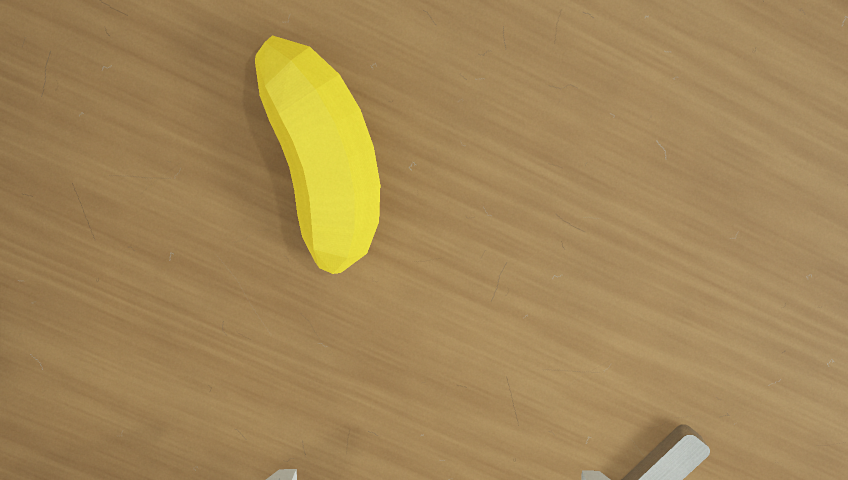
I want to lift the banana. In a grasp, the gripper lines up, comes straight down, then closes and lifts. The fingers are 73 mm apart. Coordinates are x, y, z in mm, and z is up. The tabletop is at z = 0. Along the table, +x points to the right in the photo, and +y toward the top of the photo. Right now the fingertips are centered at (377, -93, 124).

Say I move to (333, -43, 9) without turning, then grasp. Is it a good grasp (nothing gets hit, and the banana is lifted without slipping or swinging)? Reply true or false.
true
